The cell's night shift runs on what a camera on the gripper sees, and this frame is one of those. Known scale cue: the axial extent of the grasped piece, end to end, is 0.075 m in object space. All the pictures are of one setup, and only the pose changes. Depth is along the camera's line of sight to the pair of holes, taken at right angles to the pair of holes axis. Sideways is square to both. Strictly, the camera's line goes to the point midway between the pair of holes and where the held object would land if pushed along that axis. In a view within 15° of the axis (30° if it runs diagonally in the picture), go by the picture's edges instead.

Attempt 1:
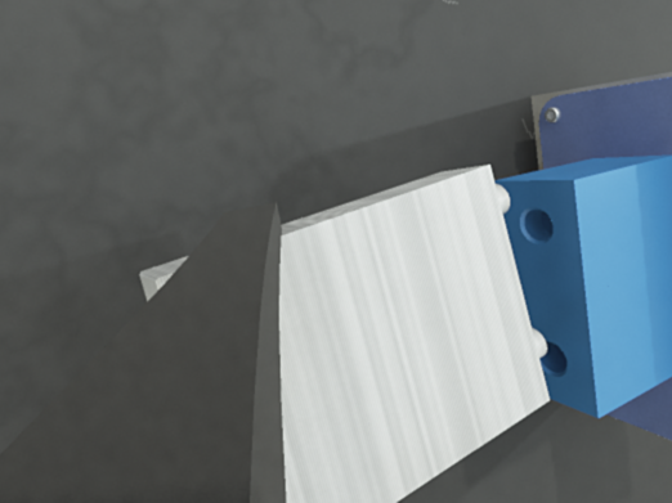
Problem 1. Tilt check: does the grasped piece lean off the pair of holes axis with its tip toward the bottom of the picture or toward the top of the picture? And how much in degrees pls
4.9° up
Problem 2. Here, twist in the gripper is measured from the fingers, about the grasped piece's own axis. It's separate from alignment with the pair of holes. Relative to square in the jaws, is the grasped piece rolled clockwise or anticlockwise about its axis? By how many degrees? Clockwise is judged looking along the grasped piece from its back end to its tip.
8.5° anticlockwise
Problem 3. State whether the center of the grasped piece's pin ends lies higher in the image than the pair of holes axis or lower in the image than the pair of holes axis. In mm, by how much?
6.6 mm higher
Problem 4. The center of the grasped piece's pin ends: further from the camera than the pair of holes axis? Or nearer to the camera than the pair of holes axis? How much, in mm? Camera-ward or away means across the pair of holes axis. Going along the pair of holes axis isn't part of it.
7.9 mm nearer
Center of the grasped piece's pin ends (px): (516, 269)
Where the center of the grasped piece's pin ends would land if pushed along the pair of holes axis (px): (555, 256)
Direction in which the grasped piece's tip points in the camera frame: [0.86, -0.26, 0.43]
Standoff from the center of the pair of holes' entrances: 12.9 mm

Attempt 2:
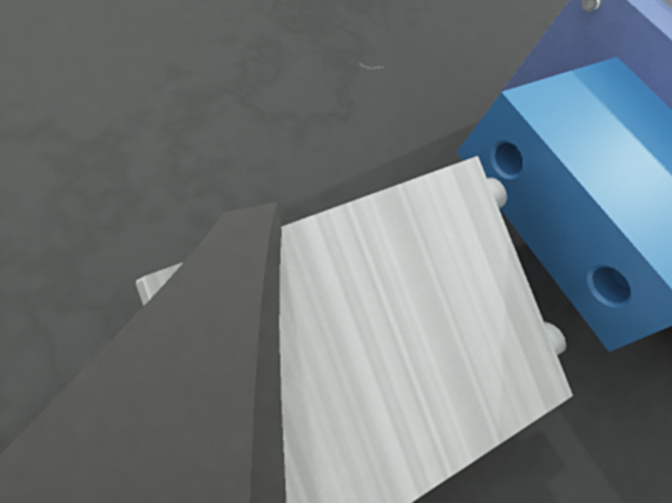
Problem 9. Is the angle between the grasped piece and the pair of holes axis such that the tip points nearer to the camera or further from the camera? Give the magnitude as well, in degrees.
0.0°
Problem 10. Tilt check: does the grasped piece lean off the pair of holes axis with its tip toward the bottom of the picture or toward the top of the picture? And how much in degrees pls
0.0°
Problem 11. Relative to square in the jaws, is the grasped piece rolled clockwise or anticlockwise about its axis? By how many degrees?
16.9° anticlockwise
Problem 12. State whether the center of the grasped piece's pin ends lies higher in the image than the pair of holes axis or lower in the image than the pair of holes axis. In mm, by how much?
5.5 mm lower
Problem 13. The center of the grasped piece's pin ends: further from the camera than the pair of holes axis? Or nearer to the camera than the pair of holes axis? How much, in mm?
6.7 mm further
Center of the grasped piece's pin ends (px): (524, 263)
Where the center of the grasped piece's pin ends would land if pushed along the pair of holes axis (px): (546, 252)
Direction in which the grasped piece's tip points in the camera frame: [0.87, -0.29, 0.39]
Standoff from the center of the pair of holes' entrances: 7.1 mm

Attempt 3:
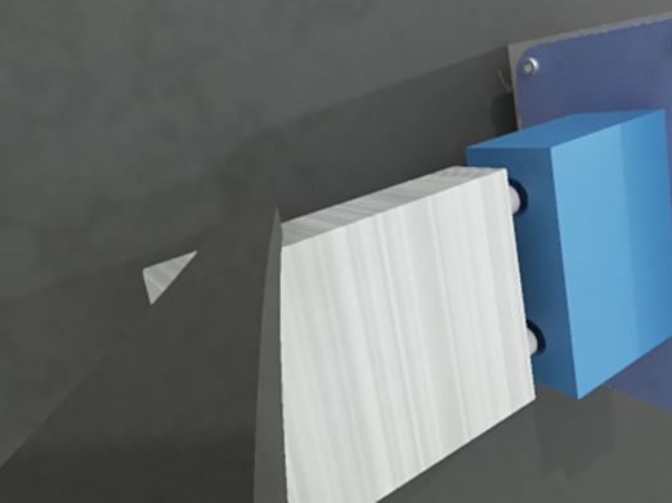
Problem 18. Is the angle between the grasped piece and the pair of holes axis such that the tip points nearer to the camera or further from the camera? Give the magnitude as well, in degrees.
0.0°
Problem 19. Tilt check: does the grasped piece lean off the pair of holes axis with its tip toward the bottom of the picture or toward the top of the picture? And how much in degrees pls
0.0°
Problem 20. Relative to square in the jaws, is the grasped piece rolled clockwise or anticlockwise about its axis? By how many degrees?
0.0°
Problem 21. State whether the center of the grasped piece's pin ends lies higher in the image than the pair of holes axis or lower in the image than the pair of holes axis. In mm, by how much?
0.0 mm
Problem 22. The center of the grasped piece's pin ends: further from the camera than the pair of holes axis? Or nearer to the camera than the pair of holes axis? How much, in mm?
0.0 mm
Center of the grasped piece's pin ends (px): (516, 269)
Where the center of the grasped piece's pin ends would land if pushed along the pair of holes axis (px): (519, 268)
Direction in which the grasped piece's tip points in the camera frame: [0.86, -0.26, 0.43]
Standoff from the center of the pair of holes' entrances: 0.8 mm

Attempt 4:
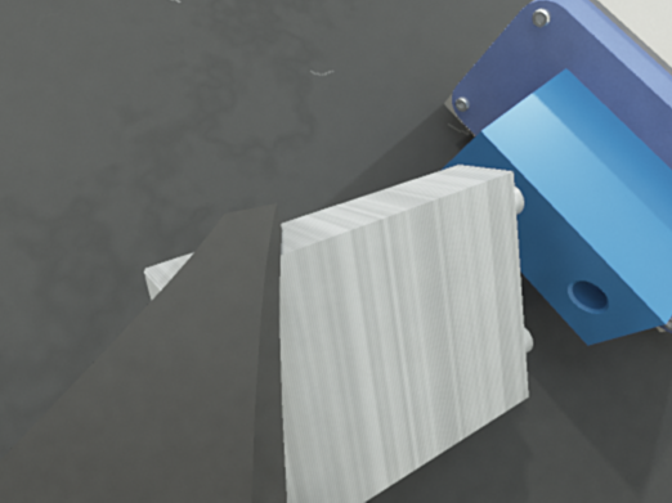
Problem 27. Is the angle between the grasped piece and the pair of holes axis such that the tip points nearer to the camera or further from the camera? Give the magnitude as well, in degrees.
4.5° further
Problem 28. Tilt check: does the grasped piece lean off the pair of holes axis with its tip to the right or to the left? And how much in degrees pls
13.6° right
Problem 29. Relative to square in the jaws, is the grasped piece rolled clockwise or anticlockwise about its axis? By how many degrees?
3.7° clockwise
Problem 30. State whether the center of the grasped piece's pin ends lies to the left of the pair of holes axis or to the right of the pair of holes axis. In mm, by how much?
1.3 mm right
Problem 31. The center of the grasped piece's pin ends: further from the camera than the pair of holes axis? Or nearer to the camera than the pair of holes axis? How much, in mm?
2.0 mm nearer
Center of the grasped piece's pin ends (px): (516, 269)
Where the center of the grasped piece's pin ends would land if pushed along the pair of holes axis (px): (545, 240)
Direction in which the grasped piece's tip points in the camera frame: [0.86, -0.26, 0.43]
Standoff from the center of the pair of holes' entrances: 12.2 mm

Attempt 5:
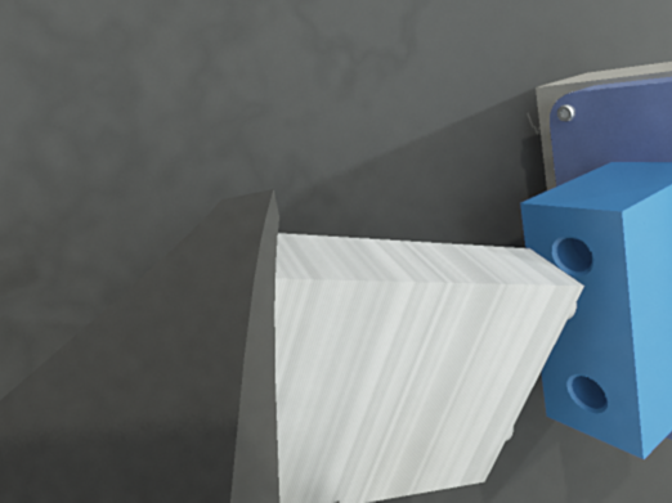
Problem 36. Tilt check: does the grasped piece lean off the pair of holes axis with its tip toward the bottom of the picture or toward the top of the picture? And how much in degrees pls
19.7° down
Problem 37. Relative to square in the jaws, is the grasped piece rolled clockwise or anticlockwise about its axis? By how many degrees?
18.8° clockwise
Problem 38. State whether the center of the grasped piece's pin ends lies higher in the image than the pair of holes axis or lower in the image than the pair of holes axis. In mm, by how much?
0.9 mm lower
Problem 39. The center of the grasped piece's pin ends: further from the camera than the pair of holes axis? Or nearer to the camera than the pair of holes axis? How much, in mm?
7.4 mm further
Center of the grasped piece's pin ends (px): (531, 366)
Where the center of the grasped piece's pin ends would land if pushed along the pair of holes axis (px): (561, 344)
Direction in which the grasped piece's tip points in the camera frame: [0.91, 0.09, 0.40]
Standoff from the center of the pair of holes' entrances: 11.4 mm
